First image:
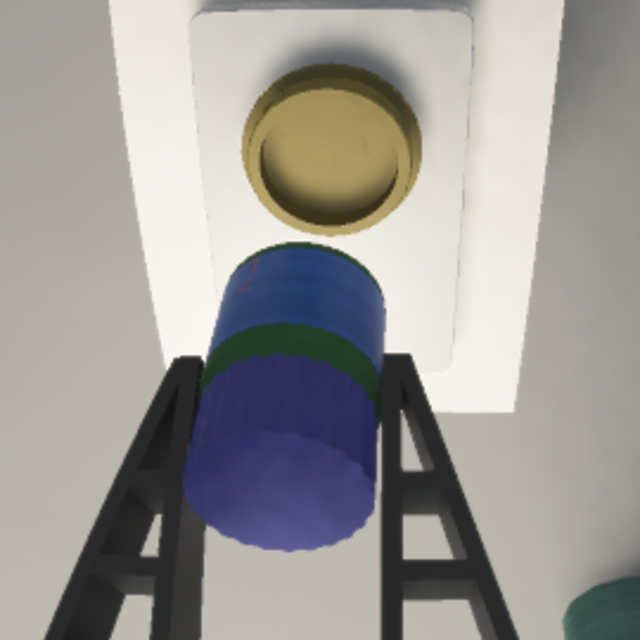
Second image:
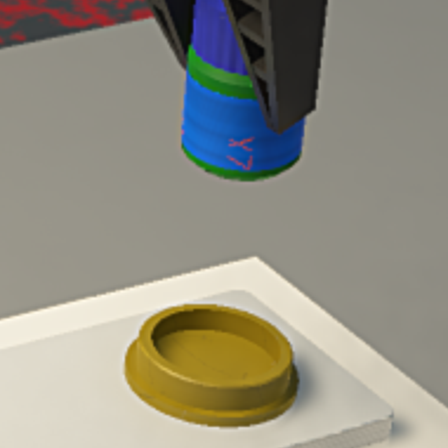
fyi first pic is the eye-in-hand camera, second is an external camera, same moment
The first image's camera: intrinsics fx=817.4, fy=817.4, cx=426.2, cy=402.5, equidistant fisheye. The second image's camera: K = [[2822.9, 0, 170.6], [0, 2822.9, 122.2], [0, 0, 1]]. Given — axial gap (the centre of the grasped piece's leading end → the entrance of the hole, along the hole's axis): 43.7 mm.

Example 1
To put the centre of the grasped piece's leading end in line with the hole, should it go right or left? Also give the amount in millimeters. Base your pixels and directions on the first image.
0.6 mm left

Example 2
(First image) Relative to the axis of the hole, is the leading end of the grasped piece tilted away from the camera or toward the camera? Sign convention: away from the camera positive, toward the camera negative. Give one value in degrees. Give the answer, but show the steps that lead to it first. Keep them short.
Leading end at (305, 300)
30 mm back along its center line: (283, 458)
If it were straight, that would be at (280, 444)
The difference has a component of 14.1 px away from the camera
At about 6.02 px/mm, that's 14.1 / 6.02 = 2.3 mm
Its tail end leans asin(2.3 / 30) = 4° that way, so its leading end points toward the camera
Final answer: -4

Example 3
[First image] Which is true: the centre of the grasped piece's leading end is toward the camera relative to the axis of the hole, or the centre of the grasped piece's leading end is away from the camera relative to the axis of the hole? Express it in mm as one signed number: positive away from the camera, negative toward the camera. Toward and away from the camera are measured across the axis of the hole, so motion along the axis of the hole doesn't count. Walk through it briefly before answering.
The first image: leading end at (305, 300), hole at (328, 165)
The second image: leading end at (240, 155), hole at (216, 343)
Let g be the gap along the axis, d the offset away from the first image's camera, and s the offset to the right in the first image
s ≈ 0.6 mm
In the first image it looks 19.8 mm out along the axis: 0.42 g + 0.91 d = 19.8
In the second image it looks 36.8 mm out along the axis: 0.86 g - 0.25 d - 0.45 s = 36.8
Solving: g = 43.6 mm, d = 1.6 mm
Final answer: 1.6

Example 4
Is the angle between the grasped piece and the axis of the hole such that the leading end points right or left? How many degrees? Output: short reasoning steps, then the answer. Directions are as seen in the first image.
Leading end at (305, 300)
30 mm back along its center line: (283, 458)
If it were straight, that would be at (280, 444)
The difference has a component of 4.9 px right
At about 8.46 px/mm, that's 4.9 / 8.46 = 0.6 mm
Its tail end leans asin(0.6 / 30) = 1° that way, so its leading end points left
Final answer: 1° left
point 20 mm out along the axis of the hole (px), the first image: (318, 213)
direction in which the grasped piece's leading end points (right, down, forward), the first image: [-0.02, -0.71, 0.70]
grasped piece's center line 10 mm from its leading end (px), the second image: (244, 110)
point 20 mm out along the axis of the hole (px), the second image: (230, 258)
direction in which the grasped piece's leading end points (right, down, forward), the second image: [-0.07, 0.87, 0.50]
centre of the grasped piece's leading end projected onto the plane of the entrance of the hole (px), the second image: (209, 346)
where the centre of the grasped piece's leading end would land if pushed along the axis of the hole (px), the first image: (329, 173)

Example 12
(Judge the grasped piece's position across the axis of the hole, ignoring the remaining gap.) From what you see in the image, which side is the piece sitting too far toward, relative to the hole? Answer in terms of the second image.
The left

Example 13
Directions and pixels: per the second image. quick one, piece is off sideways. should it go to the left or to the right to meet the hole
to the right
